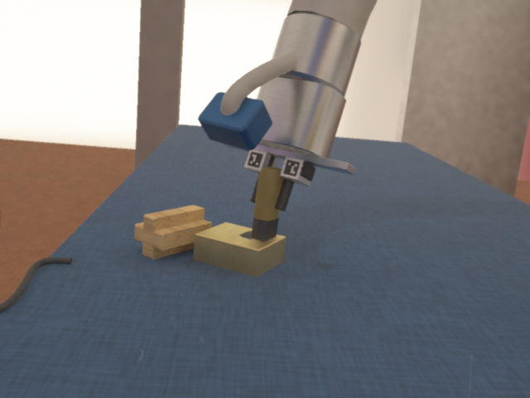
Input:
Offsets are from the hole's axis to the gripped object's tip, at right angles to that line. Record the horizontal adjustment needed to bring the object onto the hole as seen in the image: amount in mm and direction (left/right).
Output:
10.0 mm left
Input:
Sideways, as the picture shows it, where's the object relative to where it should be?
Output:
Too far right
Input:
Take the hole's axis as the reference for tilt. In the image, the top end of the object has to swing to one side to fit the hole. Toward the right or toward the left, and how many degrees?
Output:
Toward the left, 3°
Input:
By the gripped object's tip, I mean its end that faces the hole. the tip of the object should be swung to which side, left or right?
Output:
right
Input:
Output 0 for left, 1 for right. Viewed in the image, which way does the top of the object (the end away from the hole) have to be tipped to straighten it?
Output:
0
